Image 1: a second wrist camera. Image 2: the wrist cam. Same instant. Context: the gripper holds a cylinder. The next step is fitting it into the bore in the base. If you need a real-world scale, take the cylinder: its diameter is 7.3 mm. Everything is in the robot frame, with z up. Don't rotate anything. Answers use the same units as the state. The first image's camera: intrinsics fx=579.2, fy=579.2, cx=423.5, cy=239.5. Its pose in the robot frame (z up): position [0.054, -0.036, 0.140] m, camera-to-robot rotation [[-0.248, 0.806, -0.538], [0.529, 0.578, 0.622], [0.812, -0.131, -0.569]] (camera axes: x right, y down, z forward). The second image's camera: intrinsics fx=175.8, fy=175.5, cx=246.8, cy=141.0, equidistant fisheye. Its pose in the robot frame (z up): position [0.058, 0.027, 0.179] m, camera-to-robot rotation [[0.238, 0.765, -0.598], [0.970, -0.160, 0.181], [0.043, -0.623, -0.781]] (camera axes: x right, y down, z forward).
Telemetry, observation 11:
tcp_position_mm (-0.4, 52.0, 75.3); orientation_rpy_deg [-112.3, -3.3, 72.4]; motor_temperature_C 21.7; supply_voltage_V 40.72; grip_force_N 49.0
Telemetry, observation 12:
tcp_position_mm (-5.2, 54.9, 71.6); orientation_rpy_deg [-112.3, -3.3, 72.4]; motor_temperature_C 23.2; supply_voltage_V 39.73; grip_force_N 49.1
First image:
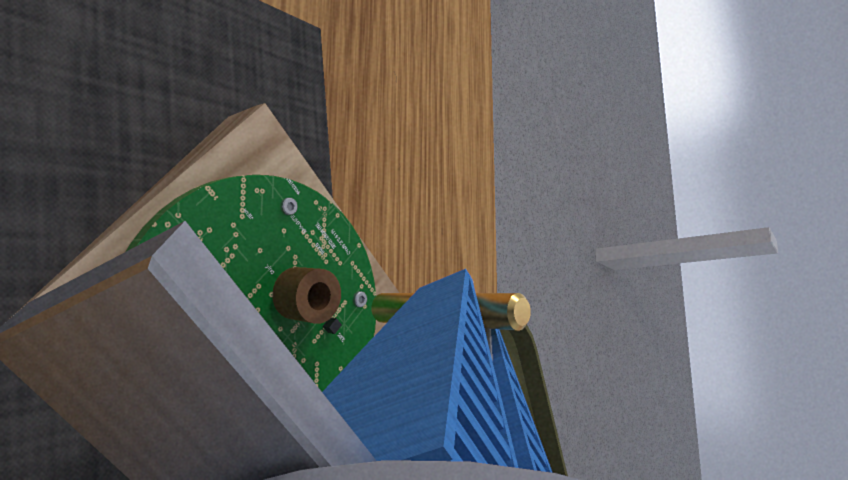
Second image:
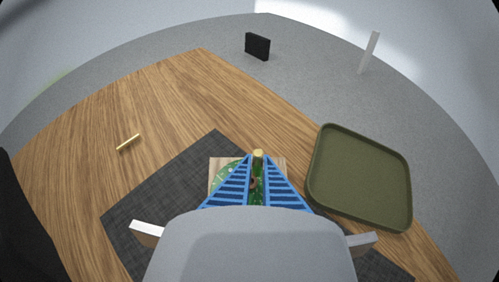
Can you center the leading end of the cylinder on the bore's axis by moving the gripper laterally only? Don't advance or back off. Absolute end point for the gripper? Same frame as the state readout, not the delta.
(-4.2, 50.5, 71.2)
